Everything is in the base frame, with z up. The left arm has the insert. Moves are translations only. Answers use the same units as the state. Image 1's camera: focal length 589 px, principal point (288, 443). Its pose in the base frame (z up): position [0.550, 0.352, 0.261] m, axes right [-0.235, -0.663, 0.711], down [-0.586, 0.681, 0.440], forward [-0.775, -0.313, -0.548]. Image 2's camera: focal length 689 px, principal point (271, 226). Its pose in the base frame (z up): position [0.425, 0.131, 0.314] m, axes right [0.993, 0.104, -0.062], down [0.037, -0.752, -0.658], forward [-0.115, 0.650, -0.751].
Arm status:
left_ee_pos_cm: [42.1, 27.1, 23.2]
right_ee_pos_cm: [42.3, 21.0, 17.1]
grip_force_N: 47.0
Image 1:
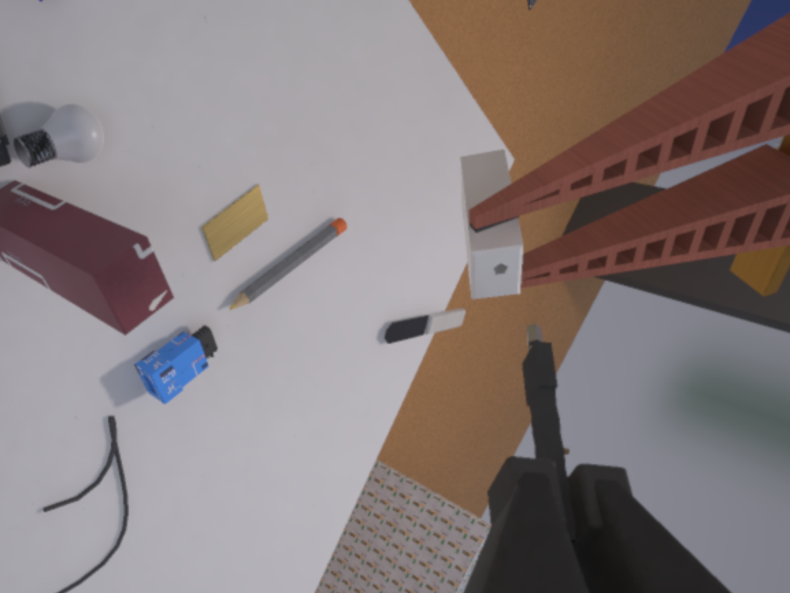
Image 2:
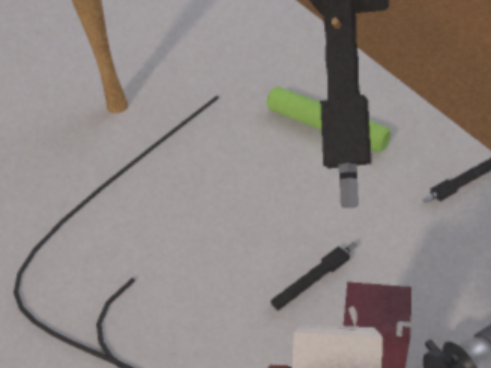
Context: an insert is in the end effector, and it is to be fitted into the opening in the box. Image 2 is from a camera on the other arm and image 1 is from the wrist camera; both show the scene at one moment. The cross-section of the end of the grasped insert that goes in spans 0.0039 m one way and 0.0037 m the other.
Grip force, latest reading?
47.0 N
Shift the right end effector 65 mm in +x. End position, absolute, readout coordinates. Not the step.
[48.8, 21.0, 17.1]
